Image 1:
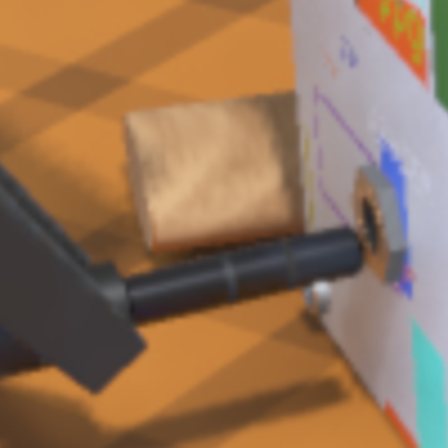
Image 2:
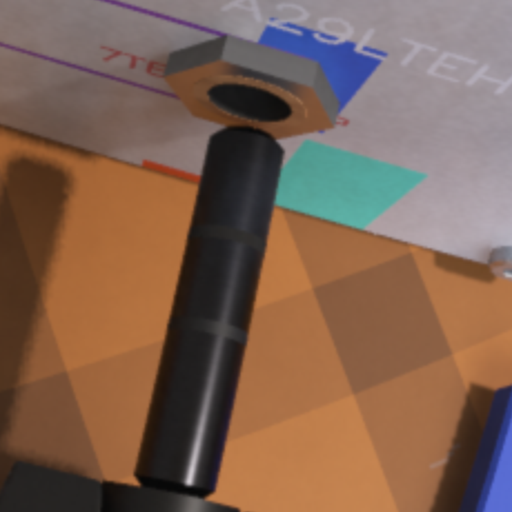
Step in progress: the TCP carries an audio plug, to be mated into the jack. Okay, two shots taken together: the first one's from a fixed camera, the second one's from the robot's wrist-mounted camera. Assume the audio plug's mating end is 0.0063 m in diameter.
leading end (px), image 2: (248, 135)
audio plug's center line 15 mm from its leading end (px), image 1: (240, 276)
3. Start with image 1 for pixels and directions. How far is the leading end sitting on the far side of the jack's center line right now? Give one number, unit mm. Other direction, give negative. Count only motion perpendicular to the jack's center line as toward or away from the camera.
0.3
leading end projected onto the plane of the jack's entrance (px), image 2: (253, 115)
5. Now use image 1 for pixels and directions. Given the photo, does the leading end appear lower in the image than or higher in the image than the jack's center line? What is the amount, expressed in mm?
2.4 mm lower
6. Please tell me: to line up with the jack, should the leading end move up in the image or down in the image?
up
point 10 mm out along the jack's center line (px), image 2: (220, 216)
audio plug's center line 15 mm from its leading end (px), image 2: (212, 309)
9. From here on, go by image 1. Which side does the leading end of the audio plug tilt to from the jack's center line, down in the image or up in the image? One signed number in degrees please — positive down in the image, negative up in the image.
-1
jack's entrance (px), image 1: (370, 225)
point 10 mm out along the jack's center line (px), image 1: (291, 242)
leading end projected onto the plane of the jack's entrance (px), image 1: (373, 245)
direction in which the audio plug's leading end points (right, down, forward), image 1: [0.90, -0.19, 0.39]
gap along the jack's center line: 1.9 mm
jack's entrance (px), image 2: (249, 102)
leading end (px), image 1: (358, 248)
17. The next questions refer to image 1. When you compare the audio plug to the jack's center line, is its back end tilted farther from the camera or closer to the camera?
closer
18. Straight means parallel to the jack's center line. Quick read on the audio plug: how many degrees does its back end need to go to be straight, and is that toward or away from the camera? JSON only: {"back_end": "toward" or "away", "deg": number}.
{"back_end": "away", "deg": 2}
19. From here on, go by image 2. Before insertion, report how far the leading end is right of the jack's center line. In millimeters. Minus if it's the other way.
0.6
